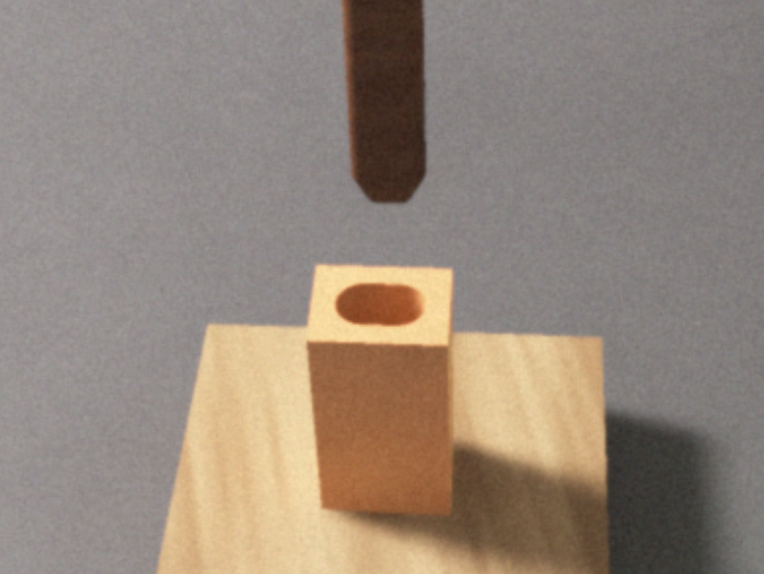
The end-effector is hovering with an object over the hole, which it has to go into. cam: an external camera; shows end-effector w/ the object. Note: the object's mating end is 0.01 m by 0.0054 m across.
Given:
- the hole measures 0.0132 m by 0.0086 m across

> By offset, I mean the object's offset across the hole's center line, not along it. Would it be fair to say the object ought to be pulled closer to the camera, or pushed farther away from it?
pushed

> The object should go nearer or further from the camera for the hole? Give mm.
Further, 2.2 mm.

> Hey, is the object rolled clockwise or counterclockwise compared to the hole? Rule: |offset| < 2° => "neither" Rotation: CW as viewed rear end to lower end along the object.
neither

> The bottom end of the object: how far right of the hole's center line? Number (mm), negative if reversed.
+1.9

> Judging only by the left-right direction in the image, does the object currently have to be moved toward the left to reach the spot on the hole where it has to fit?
Yes
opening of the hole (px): (380, 304)
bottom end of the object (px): (389, 195)
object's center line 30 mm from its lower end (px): (382, 11)
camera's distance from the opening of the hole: 24.7 cm
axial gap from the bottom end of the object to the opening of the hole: 22.6 mm
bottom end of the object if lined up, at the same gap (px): (374, 185)
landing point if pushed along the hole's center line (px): (394, 314)
